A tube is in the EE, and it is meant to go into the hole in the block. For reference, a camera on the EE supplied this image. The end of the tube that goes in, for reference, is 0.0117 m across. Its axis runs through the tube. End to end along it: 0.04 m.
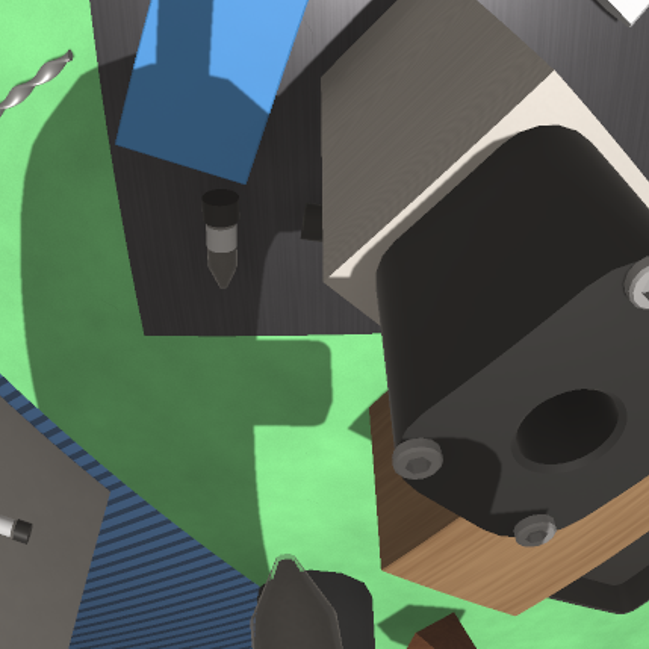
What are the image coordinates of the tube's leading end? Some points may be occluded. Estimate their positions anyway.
[285, 559]
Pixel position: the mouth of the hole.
[569, 433]
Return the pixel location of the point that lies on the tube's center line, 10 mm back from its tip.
[293, 617]
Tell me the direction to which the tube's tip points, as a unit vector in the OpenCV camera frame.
[-0.12, -0.45, 0.89]
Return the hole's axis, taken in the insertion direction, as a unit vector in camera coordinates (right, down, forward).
[0.01, -0.45, 0.89]
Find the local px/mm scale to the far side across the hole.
4.7
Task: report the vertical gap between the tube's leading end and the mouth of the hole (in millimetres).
6.7 mm
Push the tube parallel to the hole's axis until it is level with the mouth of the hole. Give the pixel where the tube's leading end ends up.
[287, 523]
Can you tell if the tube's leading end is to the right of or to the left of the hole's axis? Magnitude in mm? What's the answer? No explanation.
Left, 42.4 mm
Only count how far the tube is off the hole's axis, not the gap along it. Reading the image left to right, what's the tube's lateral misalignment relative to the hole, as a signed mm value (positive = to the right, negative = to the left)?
-42.4 mm
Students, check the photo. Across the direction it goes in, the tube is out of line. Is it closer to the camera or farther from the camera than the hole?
Farther
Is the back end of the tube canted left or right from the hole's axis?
Right
